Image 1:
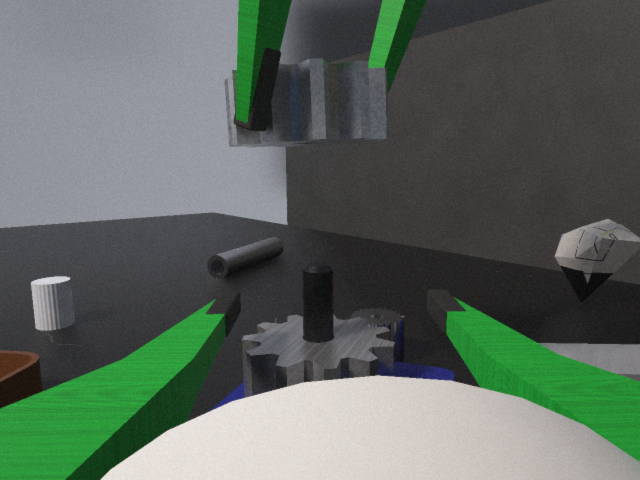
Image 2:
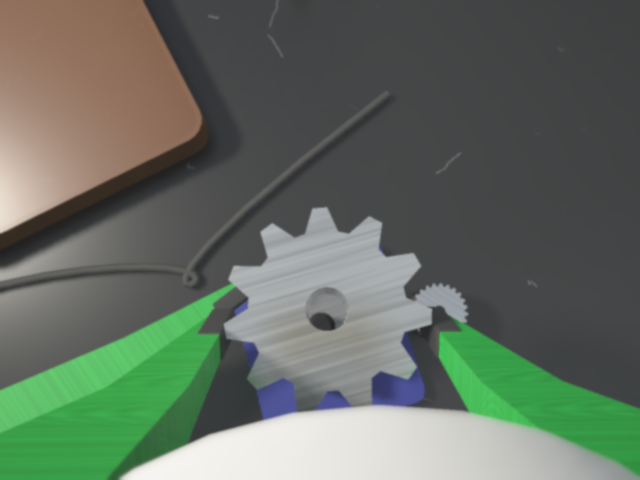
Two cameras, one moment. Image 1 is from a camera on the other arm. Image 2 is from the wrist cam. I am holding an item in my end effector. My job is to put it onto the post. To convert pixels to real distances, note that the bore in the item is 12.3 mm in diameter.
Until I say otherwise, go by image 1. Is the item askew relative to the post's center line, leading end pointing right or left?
right

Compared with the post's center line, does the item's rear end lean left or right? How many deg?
left, 2°

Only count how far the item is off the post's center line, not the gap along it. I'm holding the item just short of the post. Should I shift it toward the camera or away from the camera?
I should shift it toward the camera.
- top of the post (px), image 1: (317, 264)
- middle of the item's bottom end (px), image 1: (309, 143)
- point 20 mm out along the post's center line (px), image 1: (317, 211)
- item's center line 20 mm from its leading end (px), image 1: (306, 87)
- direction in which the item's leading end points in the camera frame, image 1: [0.04, 0.99, 0.16]
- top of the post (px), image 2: (321, 326)
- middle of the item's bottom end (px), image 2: (327, 313)
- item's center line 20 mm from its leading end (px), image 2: (327, 309)
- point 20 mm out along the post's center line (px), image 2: (322, 326)
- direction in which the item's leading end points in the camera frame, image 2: [0.02, 0.17, 0.99]
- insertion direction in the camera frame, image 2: [-0.01, 0.15, 0.99]
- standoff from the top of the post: 45.0 mm
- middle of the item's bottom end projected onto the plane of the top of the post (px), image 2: (324, 315)
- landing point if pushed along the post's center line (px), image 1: (310, 262)

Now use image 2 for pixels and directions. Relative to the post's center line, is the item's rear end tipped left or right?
left
